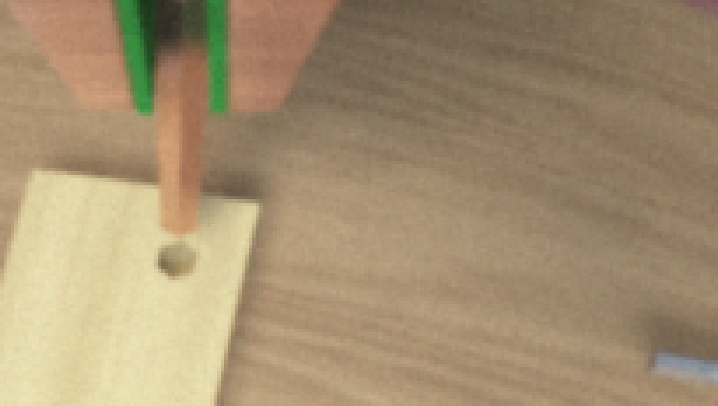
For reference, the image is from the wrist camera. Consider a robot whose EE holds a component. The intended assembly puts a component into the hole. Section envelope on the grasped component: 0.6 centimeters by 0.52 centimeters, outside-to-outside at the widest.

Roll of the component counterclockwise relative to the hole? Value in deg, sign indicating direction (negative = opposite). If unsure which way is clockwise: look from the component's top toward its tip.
+11
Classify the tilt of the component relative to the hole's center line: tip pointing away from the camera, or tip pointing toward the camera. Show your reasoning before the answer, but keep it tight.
Tip at x=179, y=221
50 mm back along its center line: x=183, y=10
If it were straight, that would be at x=158, y=24
The difference has a component of 11.2 px away from the camera
At about 7.76 px/mm, that's 11.2 / 7.76 = 1.4 mm
Its top leans asin(1.4 / 50) = 2° that way, so its tip points toward the camera
Final answer: toward
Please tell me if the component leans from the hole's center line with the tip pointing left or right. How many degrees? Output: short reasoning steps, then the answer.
Tip at x=179, y=221
50 mm back along its center line: x=183, y=10
If it were straight, that would be at x=158, y=24
The difference has a component of 26.2 px right
At about 10.29 px/mm, that's 26.2 / 10.29 = 2.5 mm
Its top leans asin(2.5 / 50) = 3° that way, so its tip points left
Final answer: 3° left
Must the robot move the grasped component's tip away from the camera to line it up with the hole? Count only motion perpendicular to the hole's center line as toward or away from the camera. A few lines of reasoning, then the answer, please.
Tip at x=179, y=221, hole at x=176, y=260
Gap along the axis ≈ 7.2 mm
Pushed straight in, it lands at x=181, y=240
Its miss has a component of 18.6 px away from the camera
Scale that way ≈ 6.06 px/mm
Offset = 18.6 / 6.06 = 3.1 mm
Final answer: no
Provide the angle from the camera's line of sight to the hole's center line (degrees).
22
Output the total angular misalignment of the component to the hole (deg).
3
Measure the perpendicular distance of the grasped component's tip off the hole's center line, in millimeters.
3.2
